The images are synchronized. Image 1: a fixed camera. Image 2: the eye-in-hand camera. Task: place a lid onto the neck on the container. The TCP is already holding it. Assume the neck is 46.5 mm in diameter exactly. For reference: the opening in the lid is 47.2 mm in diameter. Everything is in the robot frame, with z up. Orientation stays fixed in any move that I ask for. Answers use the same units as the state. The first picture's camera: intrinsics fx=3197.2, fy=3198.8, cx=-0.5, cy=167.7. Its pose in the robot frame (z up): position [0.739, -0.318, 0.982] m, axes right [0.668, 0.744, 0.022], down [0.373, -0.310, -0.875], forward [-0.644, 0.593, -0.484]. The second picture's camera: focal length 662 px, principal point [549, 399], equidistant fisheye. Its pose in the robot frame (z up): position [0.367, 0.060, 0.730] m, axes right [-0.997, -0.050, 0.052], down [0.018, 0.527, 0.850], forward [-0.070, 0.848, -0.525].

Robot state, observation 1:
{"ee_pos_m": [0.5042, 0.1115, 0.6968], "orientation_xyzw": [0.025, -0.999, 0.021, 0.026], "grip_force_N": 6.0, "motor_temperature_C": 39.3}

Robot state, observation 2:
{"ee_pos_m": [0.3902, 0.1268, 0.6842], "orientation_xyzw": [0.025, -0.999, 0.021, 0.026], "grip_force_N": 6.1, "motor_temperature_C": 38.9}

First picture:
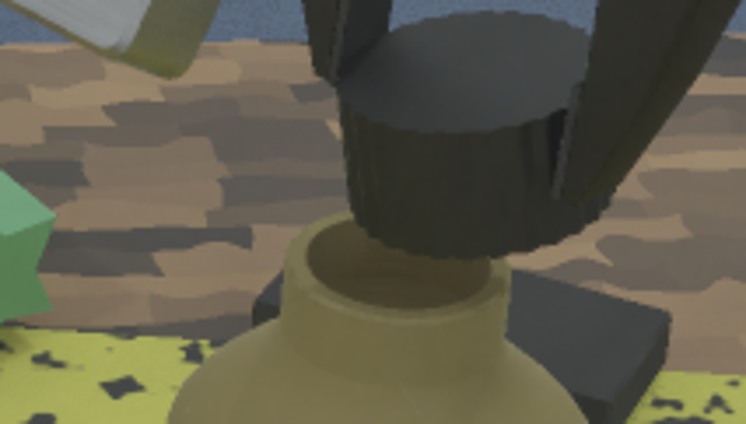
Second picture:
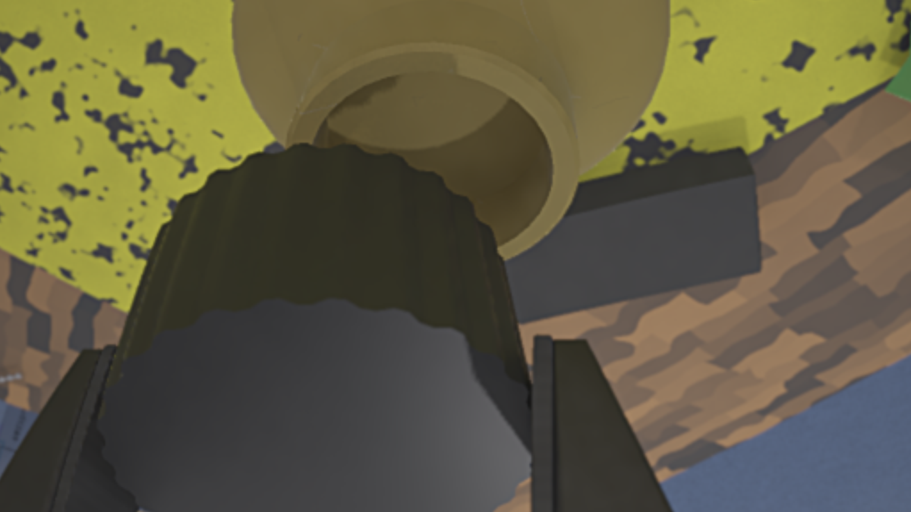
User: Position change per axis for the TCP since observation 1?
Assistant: [-0.1140, 0.0153, -0.0126]

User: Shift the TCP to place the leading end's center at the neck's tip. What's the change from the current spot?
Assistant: [-0.0146, -0.0063, -0.0201]
